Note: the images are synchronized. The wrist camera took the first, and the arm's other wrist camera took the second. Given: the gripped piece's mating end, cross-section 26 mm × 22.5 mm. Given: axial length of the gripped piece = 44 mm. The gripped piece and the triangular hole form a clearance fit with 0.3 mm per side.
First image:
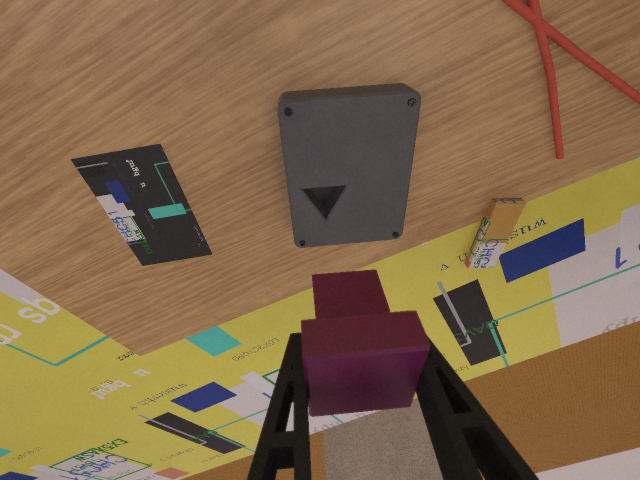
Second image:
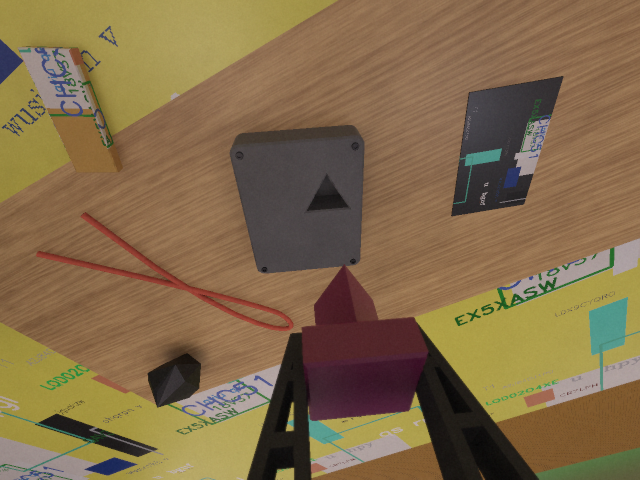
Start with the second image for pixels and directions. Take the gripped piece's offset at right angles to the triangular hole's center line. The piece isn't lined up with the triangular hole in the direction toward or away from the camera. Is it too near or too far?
Too far
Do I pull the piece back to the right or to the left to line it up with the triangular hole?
right
